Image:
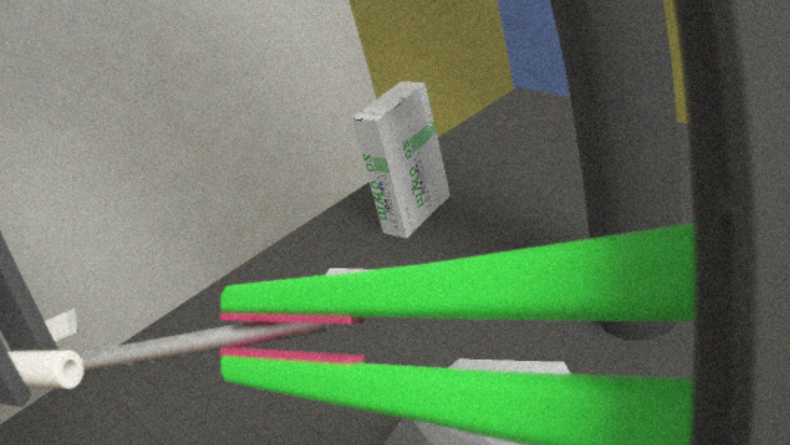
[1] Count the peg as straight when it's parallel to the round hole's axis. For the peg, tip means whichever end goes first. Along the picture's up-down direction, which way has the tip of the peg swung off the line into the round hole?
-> Downward

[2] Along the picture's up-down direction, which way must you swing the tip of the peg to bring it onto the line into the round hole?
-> Upward

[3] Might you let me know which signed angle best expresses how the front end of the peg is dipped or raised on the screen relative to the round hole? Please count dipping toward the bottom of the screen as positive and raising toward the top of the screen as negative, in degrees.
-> +7°

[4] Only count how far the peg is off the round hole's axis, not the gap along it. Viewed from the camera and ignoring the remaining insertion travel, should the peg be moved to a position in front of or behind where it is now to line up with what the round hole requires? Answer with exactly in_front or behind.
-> behind

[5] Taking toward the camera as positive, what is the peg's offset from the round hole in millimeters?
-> 2.3 mm

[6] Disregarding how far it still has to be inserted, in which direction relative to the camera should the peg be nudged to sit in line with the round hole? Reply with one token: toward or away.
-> away

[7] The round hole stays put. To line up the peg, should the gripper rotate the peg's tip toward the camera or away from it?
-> Rotate the tip 11° away from the camera.

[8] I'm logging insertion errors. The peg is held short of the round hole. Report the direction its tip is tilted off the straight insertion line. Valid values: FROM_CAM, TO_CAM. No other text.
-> TO_CAM

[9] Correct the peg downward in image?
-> Yes
